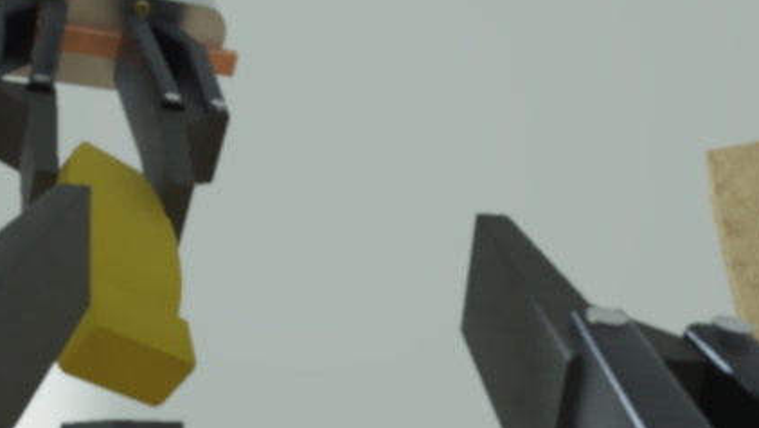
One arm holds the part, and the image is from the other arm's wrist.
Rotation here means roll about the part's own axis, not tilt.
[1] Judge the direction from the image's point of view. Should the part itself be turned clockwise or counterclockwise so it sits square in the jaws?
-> Counterclockwise
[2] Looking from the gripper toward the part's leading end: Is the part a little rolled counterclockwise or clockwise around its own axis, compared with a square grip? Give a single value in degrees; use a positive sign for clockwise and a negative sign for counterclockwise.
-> -26
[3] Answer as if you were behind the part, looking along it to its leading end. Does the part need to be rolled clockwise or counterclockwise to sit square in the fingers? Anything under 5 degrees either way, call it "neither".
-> Clockwise
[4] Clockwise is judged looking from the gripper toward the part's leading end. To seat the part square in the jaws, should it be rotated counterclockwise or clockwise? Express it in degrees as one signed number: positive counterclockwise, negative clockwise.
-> -26
